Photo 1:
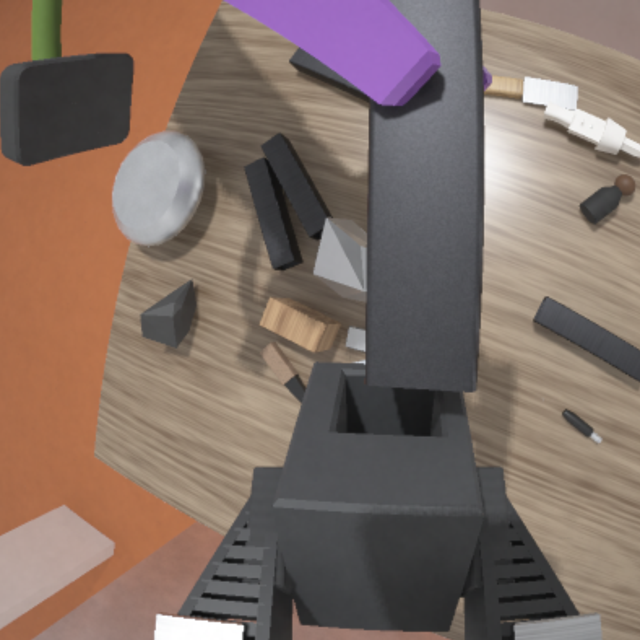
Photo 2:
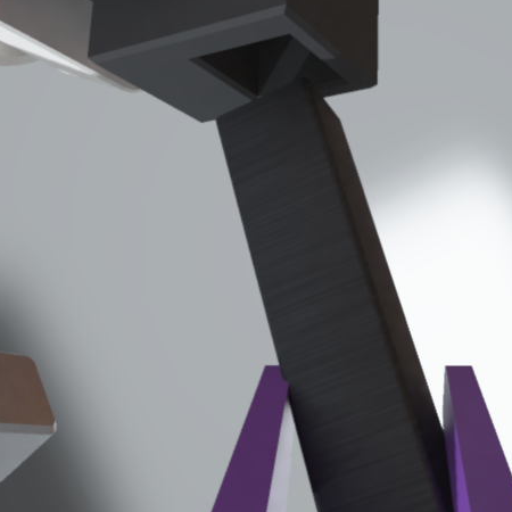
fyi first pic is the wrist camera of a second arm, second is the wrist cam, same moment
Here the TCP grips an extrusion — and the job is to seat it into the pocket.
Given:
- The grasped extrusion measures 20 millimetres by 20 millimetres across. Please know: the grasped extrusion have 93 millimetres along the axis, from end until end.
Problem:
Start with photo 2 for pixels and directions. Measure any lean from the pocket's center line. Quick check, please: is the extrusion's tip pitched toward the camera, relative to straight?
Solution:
No
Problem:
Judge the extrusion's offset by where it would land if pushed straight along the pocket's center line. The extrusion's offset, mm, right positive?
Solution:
2.1 mm
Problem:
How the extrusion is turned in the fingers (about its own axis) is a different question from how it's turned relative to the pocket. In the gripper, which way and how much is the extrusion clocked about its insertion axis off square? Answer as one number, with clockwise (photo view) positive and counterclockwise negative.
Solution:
-19°
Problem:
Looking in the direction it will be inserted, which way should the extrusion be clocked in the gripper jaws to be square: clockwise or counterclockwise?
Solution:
Clockwise
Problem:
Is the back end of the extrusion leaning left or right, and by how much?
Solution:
Right, 16°
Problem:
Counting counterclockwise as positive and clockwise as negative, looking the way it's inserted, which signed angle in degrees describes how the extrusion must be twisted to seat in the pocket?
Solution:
10°
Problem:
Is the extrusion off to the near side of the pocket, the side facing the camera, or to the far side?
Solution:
far
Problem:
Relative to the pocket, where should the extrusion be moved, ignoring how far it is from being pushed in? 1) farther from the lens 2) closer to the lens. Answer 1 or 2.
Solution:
2
